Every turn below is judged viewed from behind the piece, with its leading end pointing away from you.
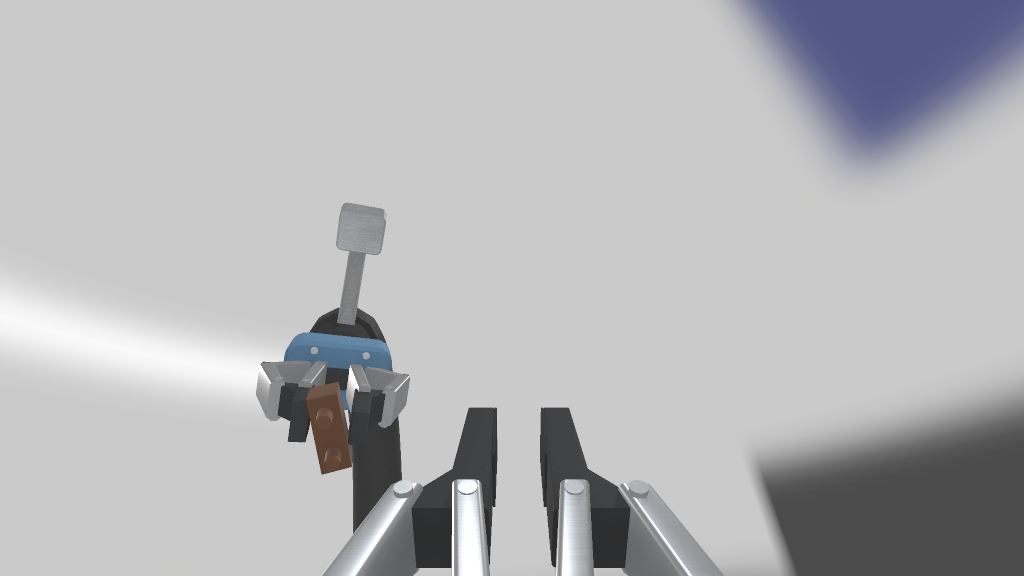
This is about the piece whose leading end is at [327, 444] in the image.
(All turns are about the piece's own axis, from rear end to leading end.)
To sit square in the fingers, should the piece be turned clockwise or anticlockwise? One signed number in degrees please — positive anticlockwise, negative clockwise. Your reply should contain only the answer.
18

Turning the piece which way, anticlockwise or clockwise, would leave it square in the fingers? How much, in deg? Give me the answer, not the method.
Anticlockwise, 18°

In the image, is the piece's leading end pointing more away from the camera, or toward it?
Toward
